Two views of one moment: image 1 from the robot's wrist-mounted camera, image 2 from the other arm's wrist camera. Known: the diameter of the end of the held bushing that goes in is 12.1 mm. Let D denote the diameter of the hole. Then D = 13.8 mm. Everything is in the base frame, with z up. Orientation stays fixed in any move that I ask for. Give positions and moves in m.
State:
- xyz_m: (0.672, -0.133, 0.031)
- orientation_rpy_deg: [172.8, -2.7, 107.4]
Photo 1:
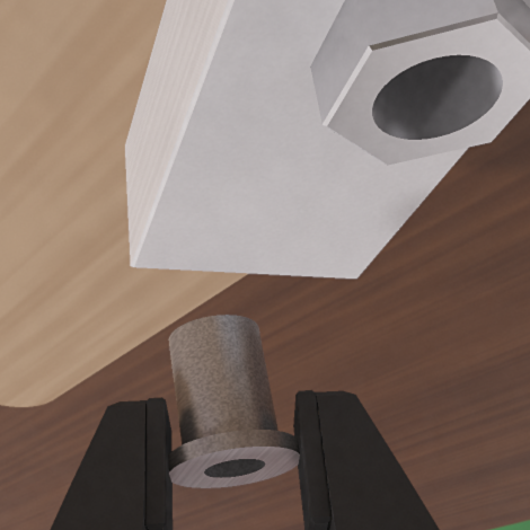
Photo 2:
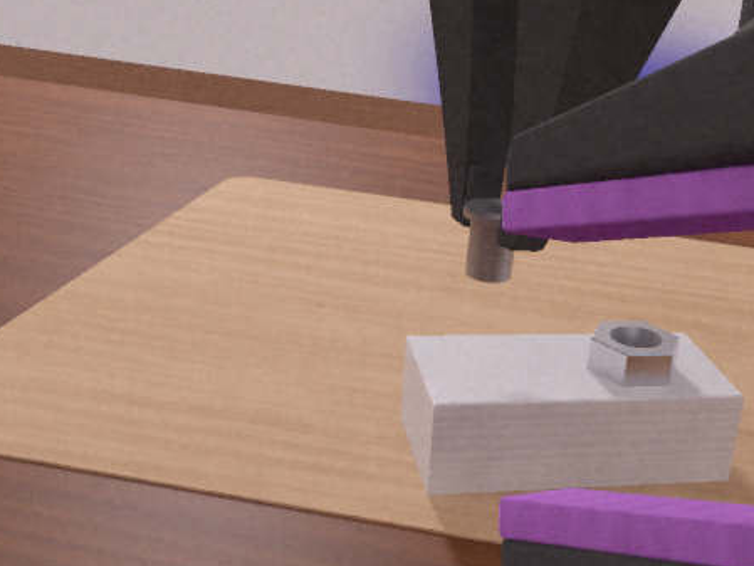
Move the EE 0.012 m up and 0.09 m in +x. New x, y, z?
(0.762, -0.133, 0.043)
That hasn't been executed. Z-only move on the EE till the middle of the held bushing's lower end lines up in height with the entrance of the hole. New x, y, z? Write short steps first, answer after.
Now at (0.672, -0.133, 0.031)
Move by (0.000, 0.000, -0.011)
x: 0.672 + 0.000 = 0.672
y: -0.133 + 0.000 = -0.133
z: 0.031 - 0.011 = 0.020
Answer: (0.672, -0.133, 0.020)
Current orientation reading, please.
[172.8, -2.7, 107.4]
